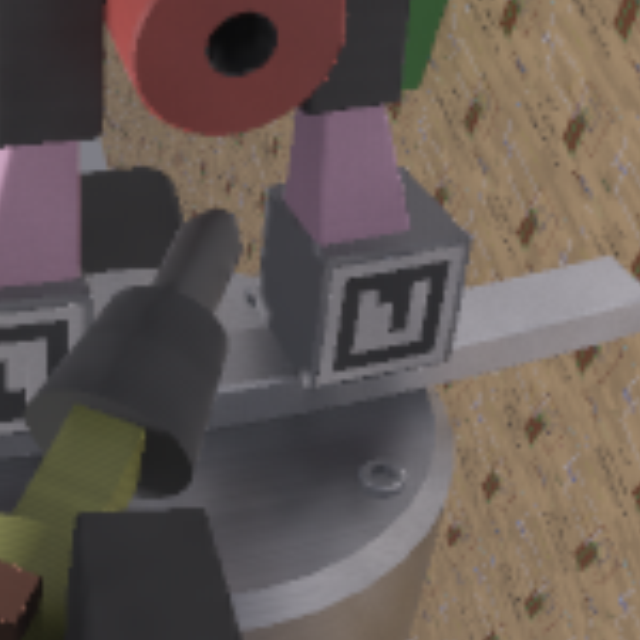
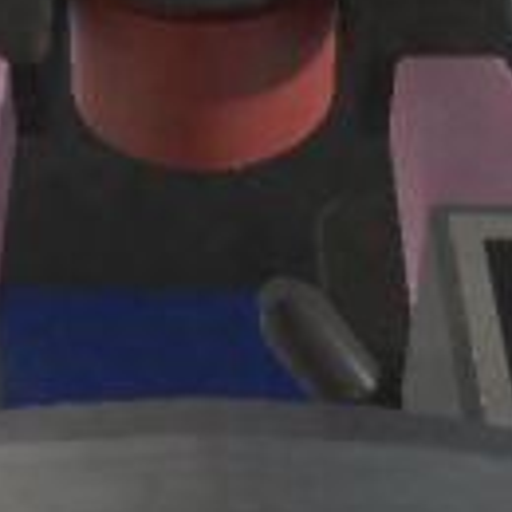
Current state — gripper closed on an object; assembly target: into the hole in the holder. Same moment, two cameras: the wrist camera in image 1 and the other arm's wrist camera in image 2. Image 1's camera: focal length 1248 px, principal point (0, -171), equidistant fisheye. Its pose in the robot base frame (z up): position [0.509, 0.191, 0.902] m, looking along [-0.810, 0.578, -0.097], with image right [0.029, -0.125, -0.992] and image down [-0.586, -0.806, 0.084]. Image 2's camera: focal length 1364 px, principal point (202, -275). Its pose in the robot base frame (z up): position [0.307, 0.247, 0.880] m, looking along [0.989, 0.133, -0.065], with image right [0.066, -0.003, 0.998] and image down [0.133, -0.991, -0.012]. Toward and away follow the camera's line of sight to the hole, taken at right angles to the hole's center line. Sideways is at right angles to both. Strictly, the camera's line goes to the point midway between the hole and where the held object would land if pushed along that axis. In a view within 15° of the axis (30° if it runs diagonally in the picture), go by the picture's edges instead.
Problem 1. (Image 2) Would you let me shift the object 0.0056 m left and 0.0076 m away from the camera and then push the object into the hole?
Not yet. Tilt the object's tail end 36° left and 9° away from the camera, pivoting on its tip. Then make that move, and slide it straight in.
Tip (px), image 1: (220, 220)
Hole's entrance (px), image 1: (242, 44)
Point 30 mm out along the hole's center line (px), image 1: (382, 277)
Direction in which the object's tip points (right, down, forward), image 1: [0.45, -0.47, 0.76]
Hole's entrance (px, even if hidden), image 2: (202, 82)
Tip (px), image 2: (273, 291)
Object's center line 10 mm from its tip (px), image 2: (347, 384)
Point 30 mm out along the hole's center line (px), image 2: (202, 366)
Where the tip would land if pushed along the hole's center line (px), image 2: (277, 152)
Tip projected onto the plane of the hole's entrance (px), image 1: (175, 124)
